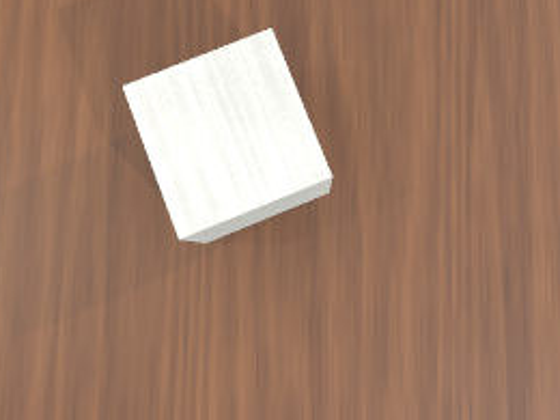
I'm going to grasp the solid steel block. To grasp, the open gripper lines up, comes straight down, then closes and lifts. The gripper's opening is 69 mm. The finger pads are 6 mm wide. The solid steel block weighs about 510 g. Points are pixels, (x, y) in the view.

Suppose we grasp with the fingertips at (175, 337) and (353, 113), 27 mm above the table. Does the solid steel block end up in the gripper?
No.
